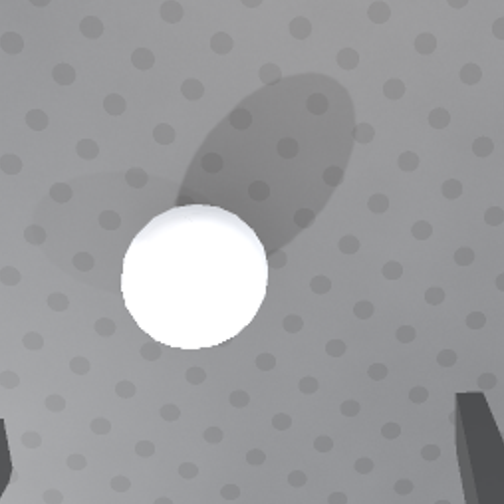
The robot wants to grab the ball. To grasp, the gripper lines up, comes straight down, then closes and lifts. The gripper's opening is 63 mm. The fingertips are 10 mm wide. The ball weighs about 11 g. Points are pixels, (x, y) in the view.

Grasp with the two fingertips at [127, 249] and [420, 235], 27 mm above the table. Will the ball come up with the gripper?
No.
